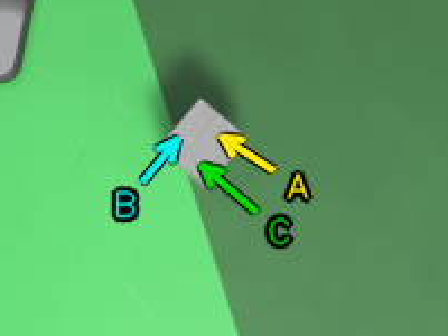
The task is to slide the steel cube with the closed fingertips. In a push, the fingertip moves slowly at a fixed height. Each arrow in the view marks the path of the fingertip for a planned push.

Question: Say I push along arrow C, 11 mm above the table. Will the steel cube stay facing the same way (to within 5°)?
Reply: No.
